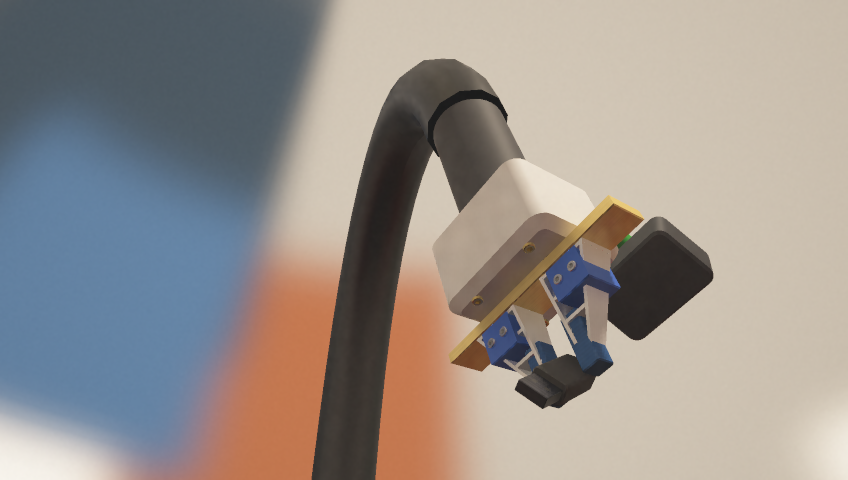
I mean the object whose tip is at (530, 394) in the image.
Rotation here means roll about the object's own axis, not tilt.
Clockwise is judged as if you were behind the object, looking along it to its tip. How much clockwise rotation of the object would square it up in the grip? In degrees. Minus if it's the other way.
-23
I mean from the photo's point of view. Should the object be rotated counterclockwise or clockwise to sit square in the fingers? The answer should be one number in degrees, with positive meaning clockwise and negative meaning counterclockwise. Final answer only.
23
